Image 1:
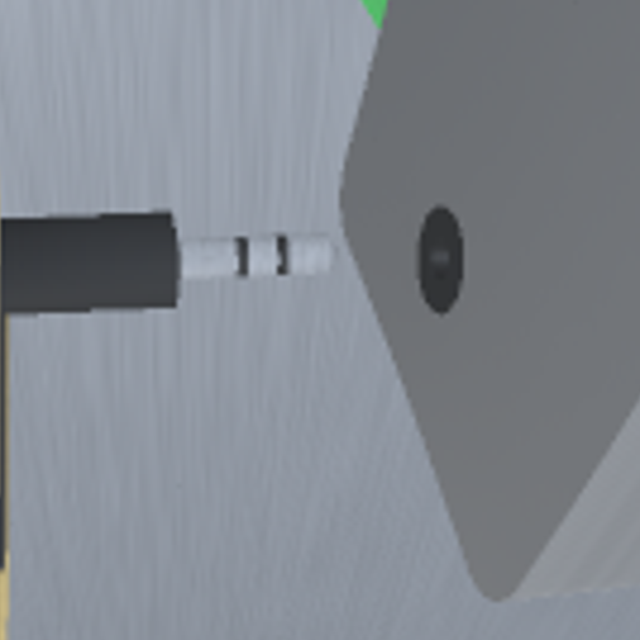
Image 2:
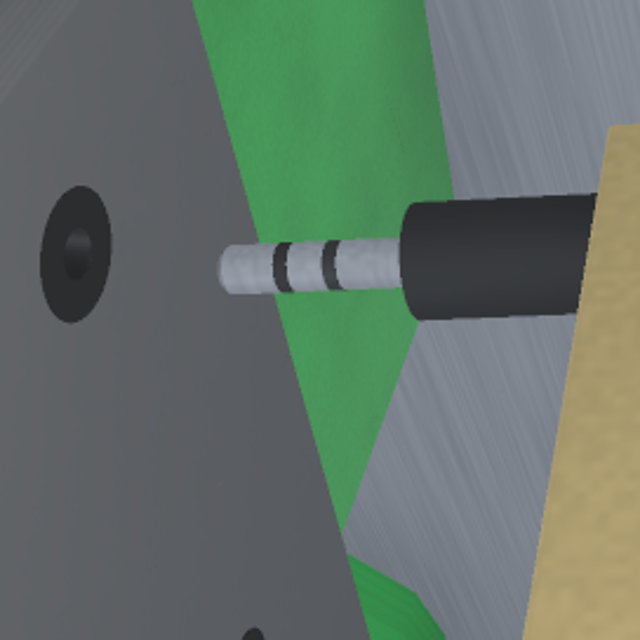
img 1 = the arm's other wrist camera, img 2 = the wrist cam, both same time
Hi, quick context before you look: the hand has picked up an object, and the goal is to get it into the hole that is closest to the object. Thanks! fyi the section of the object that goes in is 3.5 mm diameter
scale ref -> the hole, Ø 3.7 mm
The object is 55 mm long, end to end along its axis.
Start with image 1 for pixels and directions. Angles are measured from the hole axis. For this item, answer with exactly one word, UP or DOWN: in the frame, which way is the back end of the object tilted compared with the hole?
DOWN

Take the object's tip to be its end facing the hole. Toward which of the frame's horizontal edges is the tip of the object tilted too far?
Toward the top edge

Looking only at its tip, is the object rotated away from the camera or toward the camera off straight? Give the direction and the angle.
Toward the camera, 7°
